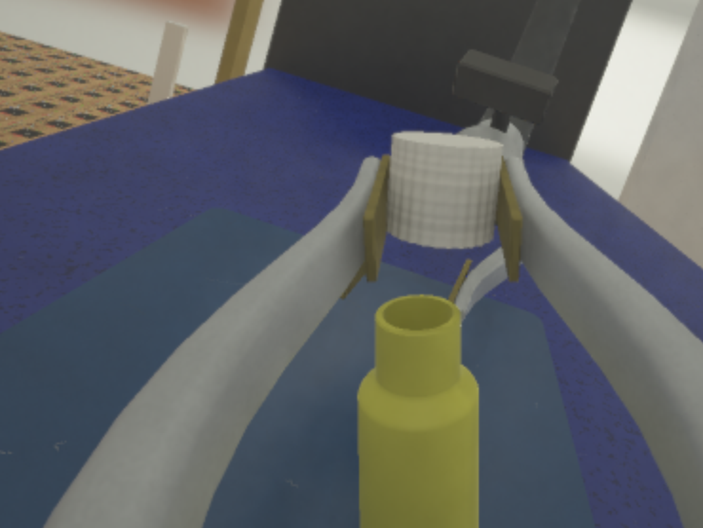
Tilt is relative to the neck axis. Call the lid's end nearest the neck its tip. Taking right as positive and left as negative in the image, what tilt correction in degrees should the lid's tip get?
5°
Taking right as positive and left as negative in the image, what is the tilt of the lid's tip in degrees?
-5°
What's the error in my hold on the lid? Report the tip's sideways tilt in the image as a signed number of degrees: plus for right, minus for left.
-5°
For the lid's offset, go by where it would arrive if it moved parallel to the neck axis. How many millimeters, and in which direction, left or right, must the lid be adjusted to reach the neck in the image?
6 mm, left
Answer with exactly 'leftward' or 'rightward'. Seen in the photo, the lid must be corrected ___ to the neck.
leftward
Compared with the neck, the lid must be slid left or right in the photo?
Left
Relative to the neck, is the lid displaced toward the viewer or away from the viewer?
Toward the viewer
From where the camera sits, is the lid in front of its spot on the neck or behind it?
in front
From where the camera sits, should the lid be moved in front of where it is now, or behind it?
behind
